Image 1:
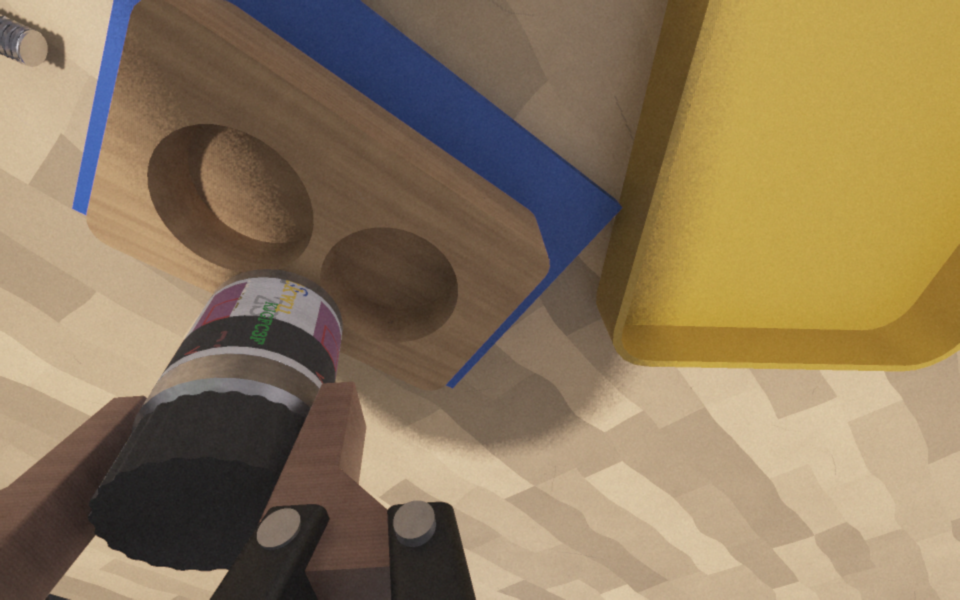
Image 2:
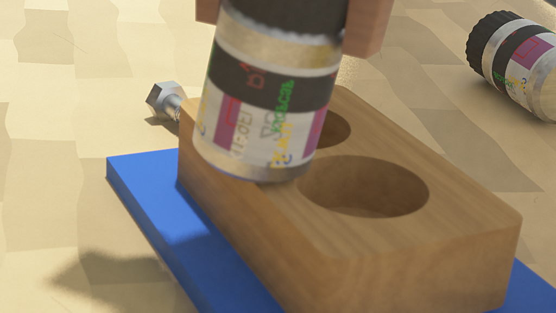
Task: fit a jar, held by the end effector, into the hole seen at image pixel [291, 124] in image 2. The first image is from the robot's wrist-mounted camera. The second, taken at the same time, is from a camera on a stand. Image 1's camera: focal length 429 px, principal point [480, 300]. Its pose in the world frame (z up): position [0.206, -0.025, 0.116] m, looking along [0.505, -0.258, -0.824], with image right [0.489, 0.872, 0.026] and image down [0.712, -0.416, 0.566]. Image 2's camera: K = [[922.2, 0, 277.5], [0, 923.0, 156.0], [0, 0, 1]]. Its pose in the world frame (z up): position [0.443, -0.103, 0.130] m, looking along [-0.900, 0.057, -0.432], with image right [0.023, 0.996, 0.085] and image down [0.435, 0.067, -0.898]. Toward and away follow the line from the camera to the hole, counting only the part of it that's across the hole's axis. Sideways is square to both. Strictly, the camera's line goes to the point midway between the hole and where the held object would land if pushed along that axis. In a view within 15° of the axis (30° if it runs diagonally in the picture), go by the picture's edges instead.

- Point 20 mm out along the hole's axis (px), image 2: [298, 54]
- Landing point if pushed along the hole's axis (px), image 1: [282, 313]
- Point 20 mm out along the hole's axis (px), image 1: [181, 251]
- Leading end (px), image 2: [250, 155]
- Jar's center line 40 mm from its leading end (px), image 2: [288, 4]
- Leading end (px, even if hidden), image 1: [279, 319]
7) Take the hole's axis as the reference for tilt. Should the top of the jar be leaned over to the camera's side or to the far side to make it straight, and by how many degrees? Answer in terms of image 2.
To the far side, 3 degrees.
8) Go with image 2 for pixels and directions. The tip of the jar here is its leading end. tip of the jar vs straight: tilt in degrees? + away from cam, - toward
+3°
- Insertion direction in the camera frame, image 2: [-0.08, 0.90, 0.43]
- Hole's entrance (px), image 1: [233, 206]
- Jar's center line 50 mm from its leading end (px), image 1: [209, 513]
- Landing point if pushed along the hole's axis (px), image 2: [250, 163]
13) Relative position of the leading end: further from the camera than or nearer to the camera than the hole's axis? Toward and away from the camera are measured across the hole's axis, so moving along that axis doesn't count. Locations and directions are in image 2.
Nearer
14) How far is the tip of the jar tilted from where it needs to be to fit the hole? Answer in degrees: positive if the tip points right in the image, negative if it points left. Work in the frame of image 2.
-8°
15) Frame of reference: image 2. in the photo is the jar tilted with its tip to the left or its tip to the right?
left
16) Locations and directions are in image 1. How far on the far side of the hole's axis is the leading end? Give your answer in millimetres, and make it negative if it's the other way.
18.0
